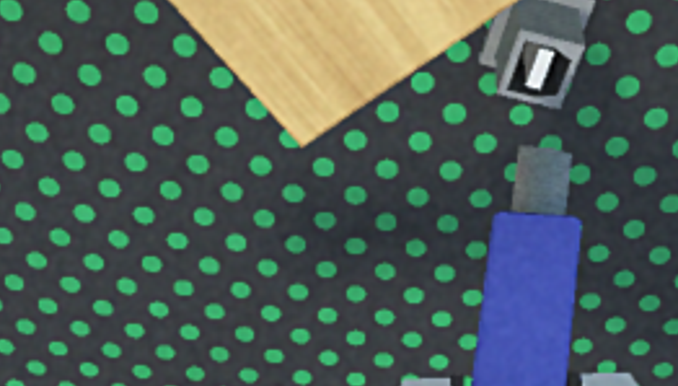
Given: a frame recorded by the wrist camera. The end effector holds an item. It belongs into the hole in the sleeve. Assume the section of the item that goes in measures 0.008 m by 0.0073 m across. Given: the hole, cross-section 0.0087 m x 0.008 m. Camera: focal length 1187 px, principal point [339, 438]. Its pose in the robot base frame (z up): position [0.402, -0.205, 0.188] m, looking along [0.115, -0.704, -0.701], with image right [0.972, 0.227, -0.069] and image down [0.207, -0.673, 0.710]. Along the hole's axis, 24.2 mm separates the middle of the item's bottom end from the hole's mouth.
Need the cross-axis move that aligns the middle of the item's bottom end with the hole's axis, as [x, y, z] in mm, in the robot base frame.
[0.2, 1.2, 0.0]
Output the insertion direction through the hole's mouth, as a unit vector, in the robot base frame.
[0.00, 0.00, -1.00]
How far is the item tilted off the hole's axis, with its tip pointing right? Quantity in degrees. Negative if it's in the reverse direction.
10
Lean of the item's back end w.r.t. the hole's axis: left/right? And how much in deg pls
left, 10 degrees
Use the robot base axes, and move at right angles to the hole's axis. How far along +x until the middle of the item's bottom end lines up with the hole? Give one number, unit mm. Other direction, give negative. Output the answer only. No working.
0.2
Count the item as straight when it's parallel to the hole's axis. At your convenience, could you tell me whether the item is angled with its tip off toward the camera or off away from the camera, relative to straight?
Toward
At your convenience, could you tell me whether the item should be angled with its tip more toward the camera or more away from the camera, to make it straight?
Away
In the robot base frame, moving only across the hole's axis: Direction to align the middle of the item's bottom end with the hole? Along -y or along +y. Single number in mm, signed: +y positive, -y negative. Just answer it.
1.2
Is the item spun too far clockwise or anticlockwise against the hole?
anticlockwise
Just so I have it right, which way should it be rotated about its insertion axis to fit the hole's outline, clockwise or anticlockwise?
Clockwise
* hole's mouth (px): [540, 71]
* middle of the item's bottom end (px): [544, 163]
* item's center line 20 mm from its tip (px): [530, 286]
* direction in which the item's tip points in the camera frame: [0.16, -0.92, 0.35]
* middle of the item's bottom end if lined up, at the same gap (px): [548, 156]
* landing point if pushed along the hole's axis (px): [536, 78]
